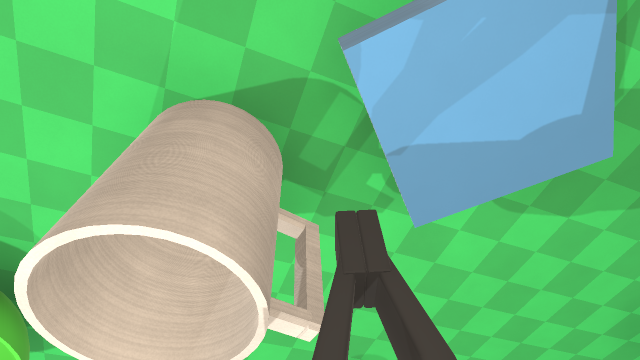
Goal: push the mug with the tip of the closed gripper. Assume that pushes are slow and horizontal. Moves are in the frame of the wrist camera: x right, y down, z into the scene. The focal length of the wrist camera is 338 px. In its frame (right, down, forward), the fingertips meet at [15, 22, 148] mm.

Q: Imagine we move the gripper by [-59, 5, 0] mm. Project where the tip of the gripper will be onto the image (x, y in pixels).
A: [219, 240]

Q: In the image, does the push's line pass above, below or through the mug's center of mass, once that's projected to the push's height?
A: Through it

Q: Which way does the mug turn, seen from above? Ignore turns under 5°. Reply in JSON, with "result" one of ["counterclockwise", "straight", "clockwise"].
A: {"result": "straight"}

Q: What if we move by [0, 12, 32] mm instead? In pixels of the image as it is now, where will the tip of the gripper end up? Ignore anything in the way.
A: [348, 243]

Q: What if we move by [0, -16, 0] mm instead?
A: [355, 192]

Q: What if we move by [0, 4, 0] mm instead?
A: [354, 237]

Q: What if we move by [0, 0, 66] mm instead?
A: [343, 214]

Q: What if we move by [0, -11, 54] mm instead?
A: [345, 198]

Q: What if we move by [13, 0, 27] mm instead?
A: [375, 221]

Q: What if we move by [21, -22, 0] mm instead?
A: [402, 178]
